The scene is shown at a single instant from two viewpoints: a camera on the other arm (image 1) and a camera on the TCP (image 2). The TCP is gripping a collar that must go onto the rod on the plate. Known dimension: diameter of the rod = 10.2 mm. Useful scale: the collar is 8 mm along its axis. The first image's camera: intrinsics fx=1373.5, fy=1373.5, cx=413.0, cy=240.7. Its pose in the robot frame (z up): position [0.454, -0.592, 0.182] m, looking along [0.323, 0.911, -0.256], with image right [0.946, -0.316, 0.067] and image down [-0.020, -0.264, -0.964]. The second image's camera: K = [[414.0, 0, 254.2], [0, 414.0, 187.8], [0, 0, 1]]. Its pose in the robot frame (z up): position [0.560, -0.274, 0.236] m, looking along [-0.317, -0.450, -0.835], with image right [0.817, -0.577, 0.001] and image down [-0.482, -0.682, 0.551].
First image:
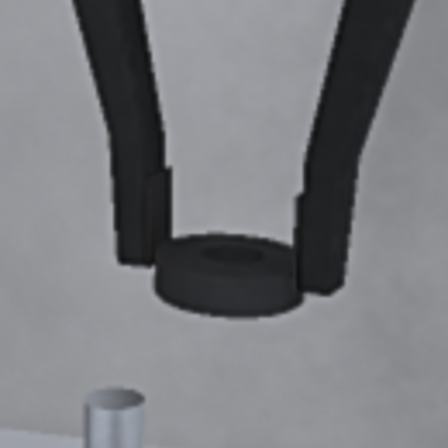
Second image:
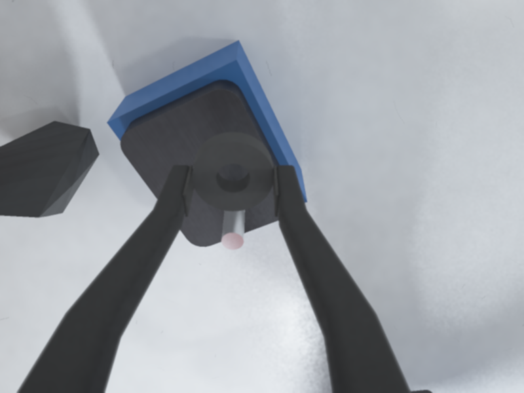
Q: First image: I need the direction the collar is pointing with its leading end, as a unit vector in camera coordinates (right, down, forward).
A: [-0.10, 0.96, 0.27]
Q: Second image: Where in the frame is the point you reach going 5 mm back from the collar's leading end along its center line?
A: [233, 174]
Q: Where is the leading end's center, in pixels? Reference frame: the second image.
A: [233, 167]
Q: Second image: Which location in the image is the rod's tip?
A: [232, 241]
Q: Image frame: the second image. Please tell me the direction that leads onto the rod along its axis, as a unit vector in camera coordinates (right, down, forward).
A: [0.00, -0.55, 0.83]
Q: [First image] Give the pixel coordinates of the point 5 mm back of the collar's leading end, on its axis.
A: [231, 269]
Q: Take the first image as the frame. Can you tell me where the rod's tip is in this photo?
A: [114, 398]
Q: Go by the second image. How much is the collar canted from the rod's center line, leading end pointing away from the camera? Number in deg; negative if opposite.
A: 0
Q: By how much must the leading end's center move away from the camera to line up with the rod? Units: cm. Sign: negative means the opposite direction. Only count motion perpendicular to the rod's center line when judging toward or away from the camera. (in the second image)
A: 4.31
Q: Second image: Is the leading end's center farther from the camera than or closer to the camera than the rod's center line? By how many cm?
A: Closer, 4.31 cm
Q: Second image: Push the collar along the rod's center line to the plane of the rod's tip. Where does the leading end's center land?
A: [234, 157]
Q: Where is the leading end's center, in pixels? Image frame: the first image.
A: [229, 293]
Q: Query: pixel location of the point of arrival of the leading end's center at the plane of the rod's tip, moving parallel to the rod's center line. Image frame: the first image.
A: [228, 328]
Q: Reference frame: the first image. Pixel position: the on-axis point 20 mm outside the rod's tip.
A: [115, 286]
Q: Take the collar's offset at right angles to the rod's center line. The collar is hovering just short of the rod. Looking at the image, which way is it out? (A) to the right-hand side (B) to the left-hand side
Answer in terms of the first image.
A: A
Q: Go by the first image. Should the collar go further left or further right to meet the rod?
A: left
